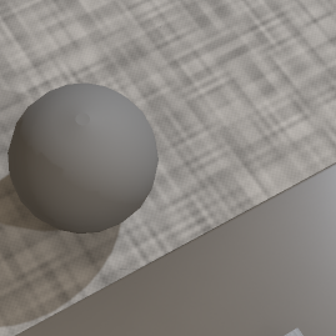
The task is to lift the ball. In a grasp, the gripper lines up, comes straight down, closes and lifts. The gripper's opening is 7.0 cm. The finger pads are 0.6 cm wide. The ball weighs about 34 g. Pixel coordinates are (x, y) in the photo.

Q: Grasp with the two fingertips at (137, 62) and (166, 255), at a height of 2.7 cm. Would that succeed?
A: No.
